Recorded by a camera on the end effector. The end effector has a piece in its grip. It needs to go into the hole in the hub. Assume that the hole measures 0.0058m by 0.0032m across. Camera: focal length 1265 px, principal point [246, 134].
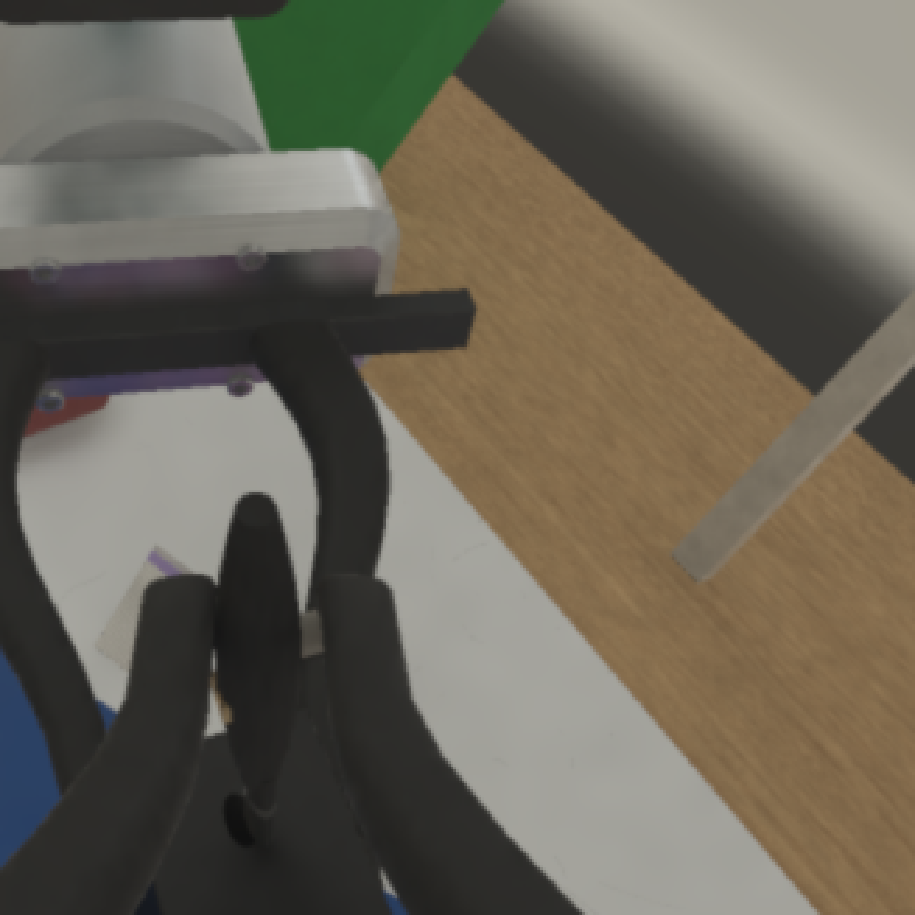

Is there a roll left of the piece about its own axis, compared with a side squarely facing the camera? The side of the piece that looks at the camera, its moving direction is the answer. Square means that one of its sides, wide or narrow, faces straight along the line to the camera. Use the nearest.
no
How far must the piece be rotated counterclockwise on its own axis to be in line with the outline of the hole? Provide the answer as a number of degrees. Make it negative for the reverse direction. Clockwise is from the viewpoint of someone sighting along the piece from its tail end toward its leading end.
3
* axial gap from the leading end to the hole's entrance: 0.7 mm
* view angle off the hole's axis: 29°
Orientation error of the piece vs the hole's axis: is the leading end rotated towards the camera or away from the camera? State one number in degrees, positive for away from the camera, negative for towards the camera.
-2
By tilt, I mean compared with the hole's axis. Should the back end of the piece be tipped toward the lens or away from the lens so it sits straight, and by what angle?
Toward the lens, 2°
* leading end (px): [260, 821]
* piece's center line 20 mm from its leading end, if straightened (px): [270, 704]
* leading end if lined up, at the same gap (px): [240, 815]
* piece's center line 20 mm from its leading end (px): [258, 697]
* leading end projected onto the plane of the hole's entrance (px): [260, 825]
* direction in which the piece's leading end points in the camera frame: [0.01, 0.86, 0.51]
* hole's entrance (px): [239, 819]
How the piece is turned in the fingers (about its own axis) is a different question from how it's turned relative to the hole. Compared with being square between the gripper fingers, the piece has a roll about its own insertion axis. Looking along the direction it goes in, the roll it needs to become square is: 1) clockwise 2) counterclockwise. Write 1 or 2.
1
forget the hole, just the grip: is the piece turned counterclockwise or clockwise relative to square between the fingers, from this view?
counterclockwise
